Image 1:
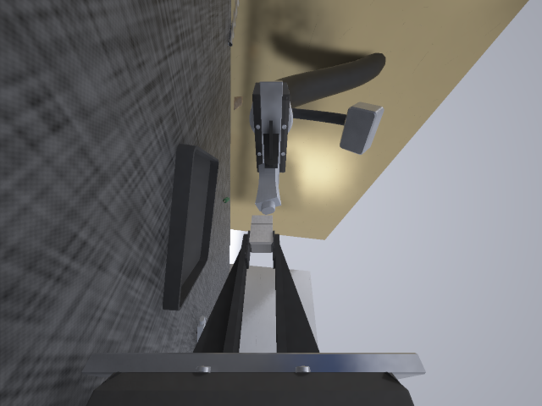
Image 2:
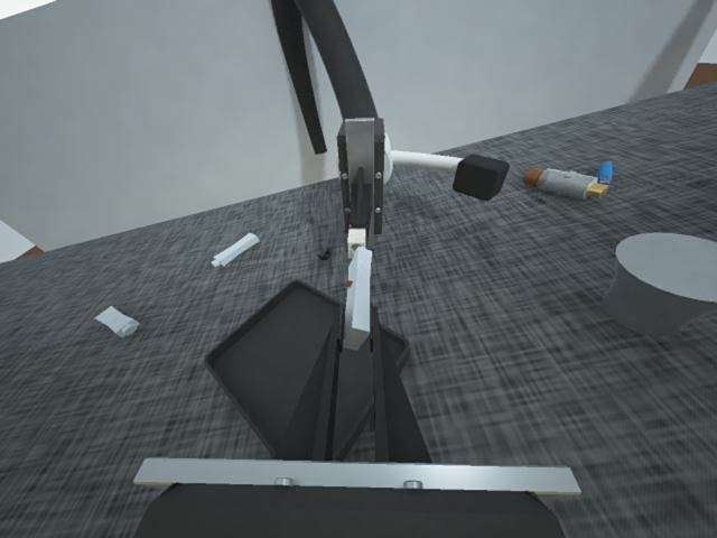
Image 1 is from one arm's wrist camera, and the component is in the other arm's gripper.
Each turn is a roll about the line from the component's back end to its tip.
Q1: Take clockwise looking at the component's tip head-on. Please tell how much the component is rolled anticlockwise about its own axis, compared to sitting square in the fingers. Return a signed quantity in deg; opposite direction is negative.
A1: +22

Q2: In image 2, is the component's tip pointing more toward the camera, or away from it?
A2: Away

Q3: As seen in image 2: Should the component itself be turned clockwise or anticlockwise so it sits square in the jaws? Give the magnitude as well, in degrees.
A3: 22° anticlockwise

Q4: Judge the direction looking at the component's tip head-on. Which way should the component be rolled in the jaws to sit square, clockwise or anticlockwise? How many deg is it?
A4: 22° clockwise
